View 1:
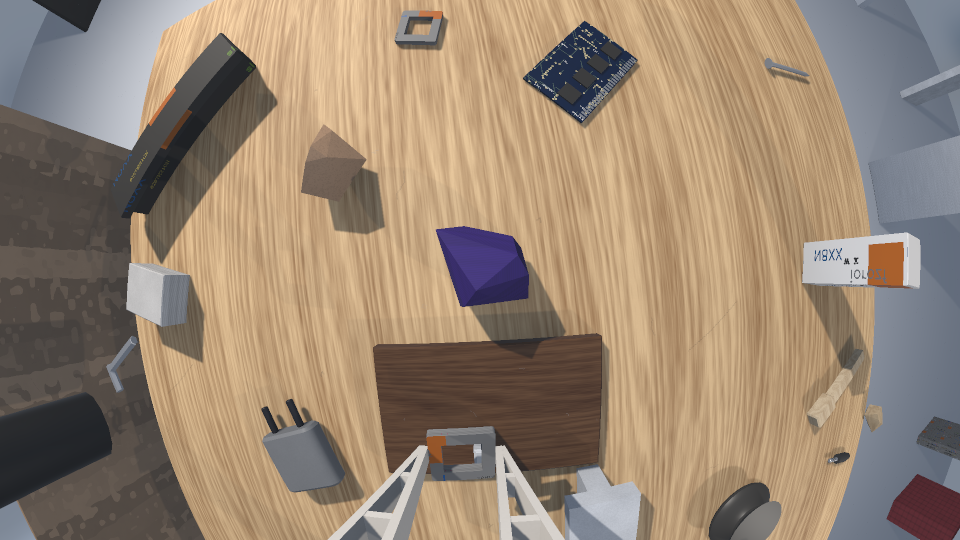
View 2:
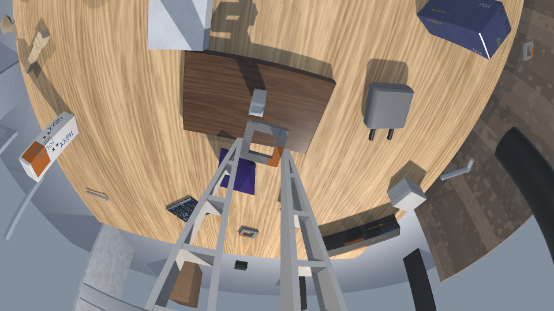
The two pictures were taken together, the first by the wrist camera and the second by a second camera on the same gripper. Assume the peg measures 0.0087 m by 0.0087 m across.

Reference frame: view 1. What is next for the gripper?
Tilt the held piece's tail end 7 degrees left and 15 degrees towards the camera, pivoting on its leading end. Move the held piece 9.0 mm right and 11.0 mm away from the camera. Then guide it straight on.
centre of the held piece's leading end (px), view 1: (461,451)
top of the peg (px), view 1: (484,459)
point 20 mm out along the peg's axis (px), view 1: (484,485)
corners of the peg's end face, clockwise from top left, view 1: (476,453), (491,452), (492,465), (477,465)
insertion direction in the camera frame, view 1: [0.01, 0.01, 1.00]
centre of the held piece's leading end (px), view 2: (263,142)
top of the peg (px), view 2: (256,110)
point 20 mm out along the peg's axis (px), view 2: (253,128)
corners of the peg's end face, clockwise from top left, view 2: (252,104), (262,107), (260,115), (250,113)
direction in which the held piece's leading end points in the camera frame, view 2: [0.02, -0.42, 0.91]
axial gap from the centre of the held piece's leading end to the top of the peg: 14.2 mm
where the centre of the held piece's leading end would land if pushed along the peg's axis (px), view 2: (264,128)
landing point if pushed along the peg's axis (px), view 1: (463,435)
